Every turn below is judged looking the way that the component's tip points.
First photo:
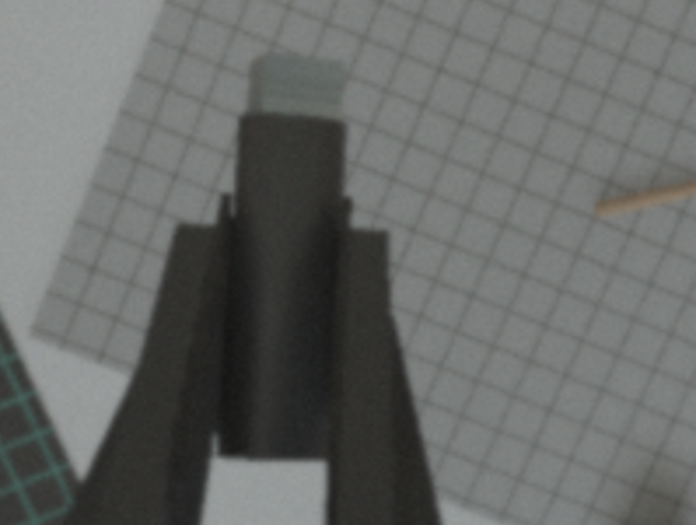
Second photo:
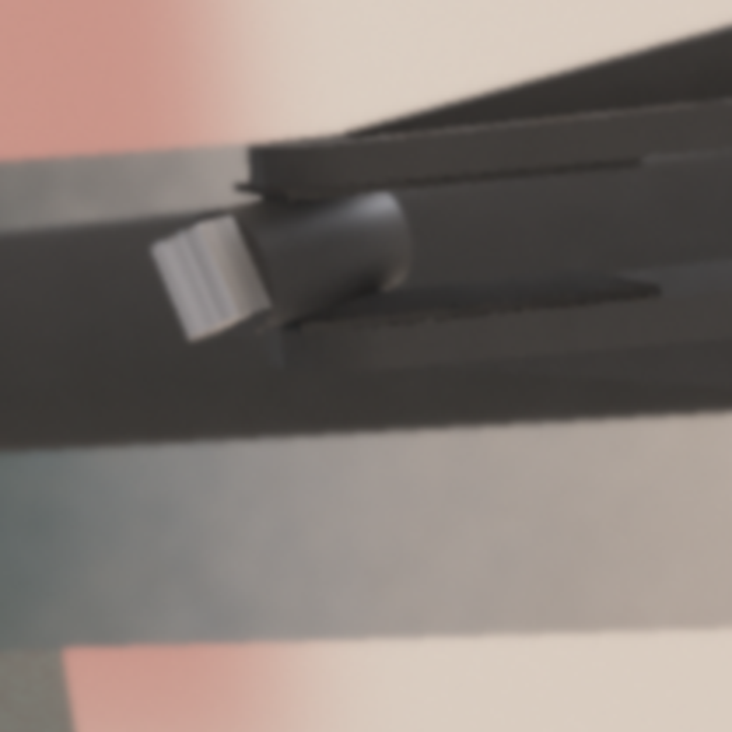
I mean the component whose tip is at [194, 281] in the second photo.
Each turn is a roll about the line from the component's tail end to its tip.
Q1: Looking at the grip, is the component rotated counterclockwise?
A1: no
